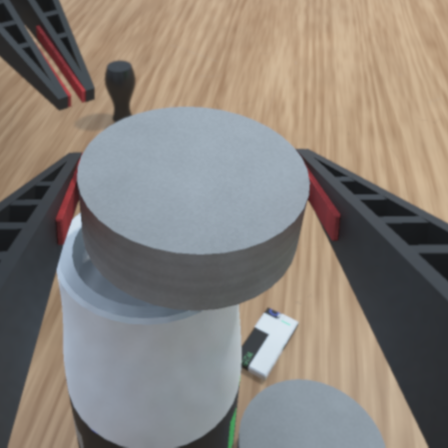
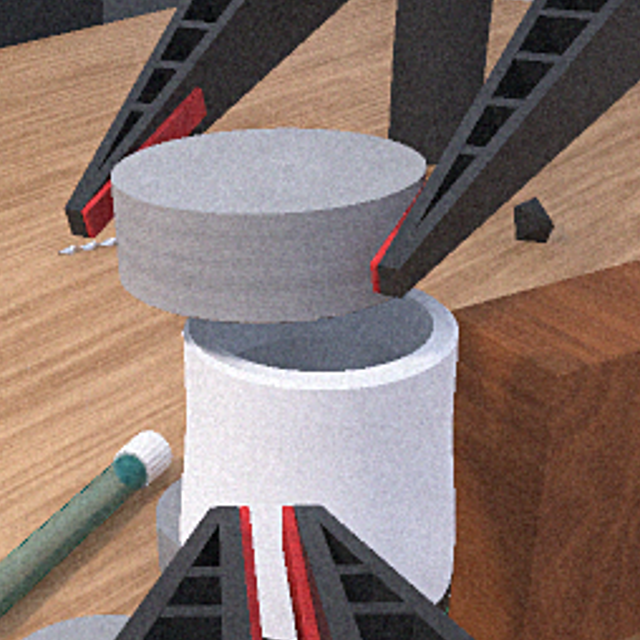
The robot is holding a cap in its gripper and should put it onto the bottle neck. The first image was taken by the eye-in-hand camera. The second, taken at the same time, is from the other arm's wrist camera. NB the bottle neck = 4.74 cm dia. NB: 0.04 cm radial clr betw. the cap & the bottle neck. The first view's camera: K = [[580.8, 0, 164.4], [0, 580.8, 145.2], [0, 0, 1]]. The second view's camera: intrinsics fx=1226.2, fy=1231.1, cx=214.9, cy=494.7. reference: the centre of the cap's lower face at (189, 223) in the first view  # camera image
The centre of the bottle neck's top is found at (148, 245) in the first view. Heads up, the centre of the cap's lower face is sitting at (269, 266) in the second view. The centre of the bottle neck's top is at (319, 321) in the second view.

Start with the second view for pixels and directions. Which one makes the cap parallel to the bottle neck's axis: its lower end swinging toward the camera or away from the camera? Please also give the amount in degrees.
away, 2.3 degrees

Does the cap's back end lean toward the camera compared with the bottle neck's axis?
no

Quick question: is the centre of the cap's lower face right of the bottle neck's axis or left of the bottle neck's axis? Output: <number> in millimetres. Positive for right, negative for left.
-8.7

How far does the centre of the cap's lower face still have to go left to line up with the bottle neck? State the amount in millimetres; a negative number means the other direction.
-8.7

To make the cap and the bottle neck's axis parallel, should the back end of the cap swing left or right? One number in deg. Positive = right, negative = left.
0.8

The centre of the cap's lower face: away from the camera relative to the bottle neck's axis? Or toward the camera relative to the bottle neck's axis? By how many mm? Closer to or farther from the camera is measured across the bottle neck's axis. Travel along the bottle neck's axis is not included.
away, 5.4 mm

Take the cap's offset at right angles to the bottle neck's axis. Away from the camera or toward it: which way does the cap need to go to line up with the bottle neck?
toward

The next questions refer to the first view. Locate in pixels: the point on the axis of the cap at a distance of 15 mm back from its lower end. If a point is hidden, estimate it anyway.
(192, 176)

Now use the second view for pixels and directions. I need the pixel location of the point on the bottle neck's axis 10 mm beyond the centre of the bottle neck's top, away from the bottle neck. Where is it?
(320, 266)

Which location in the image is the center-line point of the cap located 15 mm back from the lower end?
(267, 180)

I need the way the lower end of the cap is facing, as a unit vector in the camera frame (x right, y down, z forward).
[0.04, 0.87, 0.50]

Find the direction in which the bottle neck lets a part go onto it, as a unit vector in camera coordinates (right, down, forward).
[0.03, 0.85, 0.53]

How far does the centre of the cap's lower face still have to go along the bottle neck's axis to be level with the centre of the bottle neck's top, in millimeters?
7.9 mm

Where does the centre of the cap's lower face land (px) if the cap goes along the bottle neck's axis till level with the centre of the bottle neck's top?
(270, 309)

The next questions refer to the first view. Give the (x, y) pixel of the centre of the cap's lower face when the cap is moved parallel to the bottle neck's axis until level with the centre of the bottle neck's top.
(189, 247)
